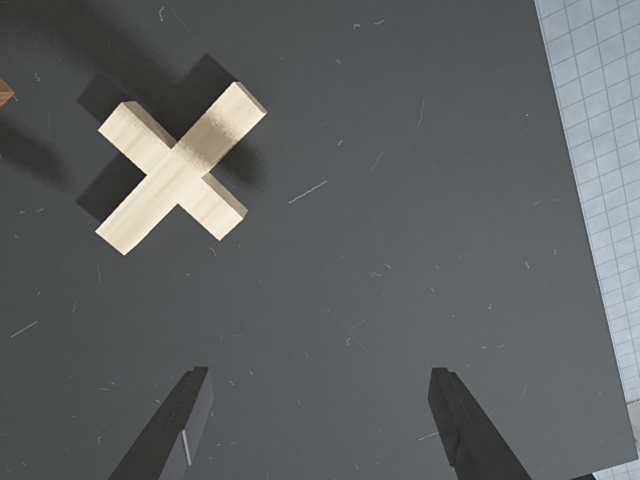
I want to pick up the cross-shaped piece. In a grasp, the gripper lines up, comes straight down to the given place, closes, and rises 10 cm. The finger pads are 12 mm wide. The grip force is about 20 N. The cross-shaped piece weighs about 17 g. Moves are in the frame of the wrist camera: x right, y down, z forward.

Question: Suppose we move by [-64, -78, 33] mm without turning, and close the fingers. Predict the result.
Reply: It's held firmly, and lifts cleanly.
